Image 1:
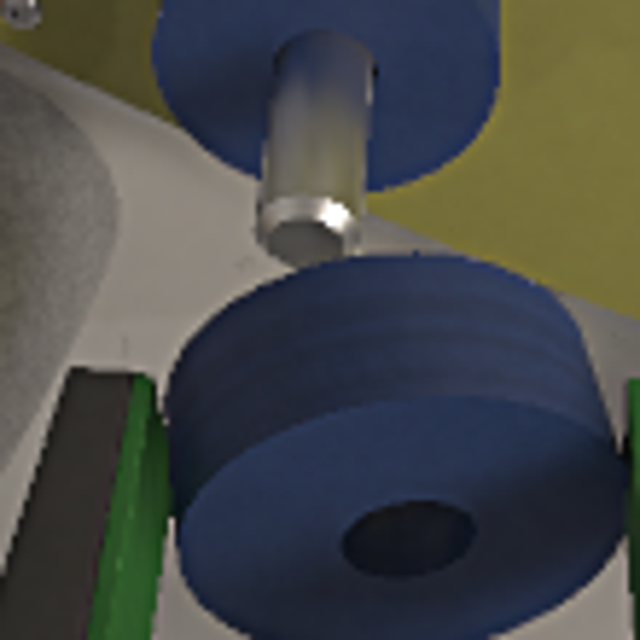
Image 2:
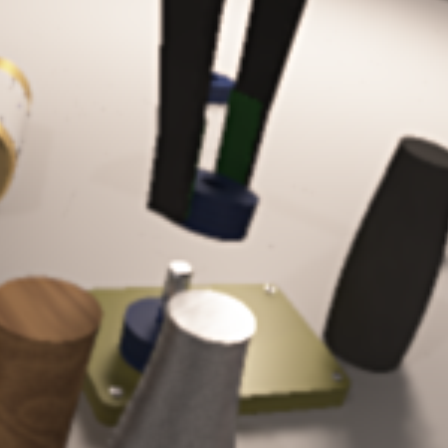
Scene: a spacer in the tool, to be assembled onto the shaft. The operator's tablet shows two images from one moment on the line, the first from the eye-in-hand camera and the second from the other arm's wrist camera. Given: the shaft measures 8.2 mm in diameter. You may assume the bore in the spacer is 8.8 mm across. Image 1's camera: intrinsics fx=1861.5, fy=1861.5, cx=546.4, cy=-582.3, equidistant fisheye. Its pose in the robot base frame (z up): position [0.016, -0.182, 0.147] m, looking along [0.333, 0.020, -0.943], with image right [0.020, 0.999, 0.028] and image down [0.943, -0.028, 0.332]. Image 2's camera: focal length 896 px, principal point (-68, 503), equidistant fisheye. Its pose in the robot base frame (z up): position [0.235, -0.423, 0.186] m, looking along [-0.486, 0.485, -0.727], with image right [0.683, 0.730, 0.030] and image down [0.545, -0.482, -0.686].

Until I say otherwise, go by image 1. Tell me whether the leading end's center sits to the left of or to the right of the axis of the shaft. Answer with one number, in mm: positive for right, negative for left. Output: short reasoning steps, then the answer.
Leading end at (378, 395), shaft at (305, 244)
Gap along the axis ≈ 15.2 mm
Pushed straight on, it lands at (386, 247)
Its miss has a component of 80.8 px right
Scale that way ≈ 13.23 px/mm
Offset = 80.8 / 13.23 = 6.1 mm
Final answer: 6.1
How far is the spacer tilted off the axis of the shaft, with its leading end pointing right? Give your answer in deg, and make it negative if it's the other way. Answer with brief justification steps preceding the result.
Leading end at (378, 395)
10 mm back along its center line: (400, 504)
If it were straight, that would be at (372, 505)
The difference has a component of 28.3 px right
At about 15.3 px/mm, that's 28.3 / 15.3 = 1.8 mm
Its back end leans asin(1.8 / 10) = 10° that way, so its leading end points left
Final answer: -10
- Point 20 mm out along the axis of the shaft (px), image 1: (285, 443)
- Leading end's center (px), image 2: (201, 221)
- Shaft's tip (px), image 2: (181, 267)
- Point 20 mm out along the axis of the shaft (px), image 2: (193, 212)
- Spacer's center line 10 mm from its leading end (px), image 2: (211, 192)
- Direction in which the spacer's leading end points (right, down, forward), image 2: [-0.17, 0.76, 0.63]
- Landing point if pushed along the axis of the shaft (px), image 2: (192, 262)
